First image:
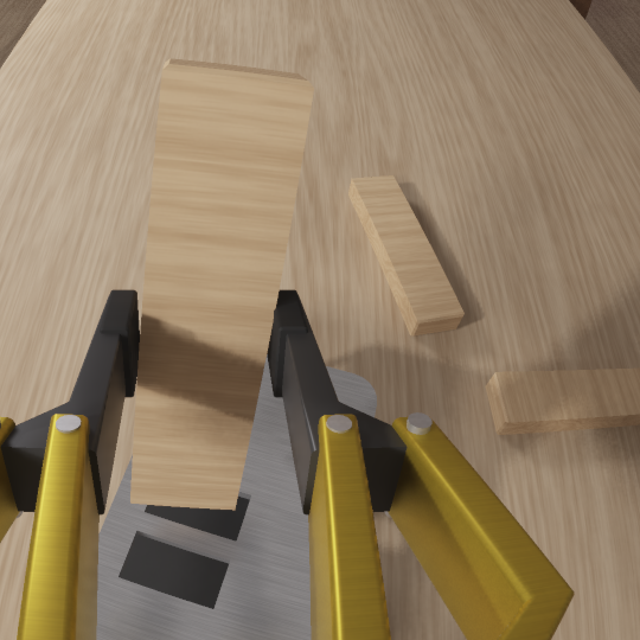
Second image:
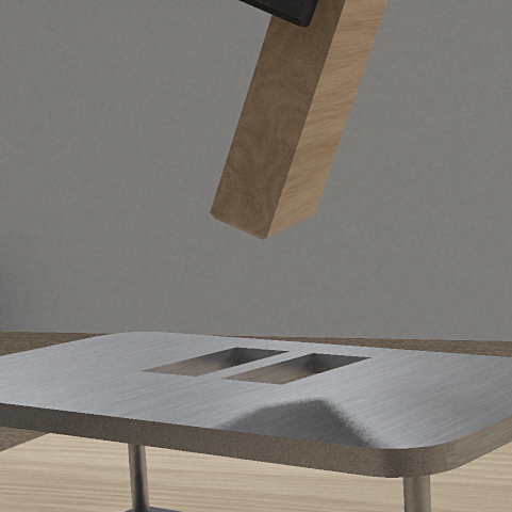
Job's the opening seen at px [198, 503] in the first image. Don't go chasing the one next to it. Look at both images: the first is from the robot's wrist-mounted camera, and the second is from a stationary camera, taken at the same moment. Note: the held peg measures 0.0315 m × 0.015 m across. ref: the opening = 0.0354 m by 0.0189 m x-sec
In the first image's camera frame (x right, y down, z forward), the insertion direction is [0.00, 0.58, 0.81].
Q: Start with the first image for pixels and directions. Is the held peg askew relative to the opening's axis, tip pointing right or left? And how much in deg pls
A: left, 8 degrees

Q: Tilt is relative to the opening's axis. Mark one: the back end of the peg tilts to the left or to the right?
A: right

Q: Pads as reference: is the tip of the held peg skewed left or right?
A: left

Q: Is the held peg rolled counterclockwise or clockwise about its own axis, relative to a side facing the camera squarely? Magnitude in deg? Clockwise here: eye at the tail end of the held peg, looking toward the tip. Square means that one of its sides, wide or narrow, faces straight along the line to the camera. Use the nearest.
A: counterclockwise, 5 degrees

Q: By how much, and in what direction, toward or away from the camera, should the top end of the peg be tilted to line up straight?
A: 24° toward the camera

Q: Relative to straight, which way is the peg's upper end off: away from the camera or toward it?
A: Its upper end is off away from the camera.

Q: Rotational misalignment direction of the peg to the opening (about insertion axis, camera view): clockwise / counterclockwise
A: counterclockwise

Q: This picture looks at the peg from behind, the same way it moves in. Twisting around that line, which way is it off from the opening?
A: Counterclockwise.

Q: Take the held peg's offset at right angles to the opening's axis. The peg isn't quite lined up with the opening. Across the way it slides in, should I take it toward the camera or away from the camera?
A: away

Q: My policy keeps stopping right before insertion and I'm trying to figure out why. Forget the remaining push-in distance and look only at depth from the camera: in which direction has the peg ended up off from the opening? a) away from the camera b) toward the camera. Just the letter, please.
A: b

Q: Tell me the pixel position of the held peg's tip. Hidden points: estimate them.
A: [182, 492]

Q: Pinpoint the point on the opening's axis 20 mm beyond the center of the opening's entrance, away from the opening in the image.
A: [197, 484]

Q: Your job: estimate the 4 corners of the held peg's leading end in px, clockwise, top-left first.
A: [136, 474], [228, 481], [230, 509], [134, 503]

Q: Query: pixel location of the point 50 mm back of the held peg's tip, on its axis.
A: [199, 357]

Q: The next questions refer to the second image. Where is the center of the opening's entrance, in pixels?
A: [298, 367]

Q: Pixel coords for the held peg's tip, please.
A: [263, 217]

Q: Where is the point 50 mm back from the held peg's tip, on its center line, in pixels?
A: [326, 25]

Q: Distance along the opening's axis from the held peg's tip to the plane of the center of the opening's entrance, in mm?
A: 36.8 mm

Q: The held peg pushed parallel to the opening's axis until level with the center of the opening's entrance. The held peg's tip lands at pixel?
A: [271, 364]

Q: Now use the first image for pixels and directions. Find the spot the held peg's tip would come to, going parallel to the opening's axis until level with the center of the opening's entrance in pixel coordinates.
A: [185, 526]

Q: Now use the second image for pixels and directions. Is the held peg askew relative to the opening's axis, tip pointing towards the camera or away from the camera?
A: away
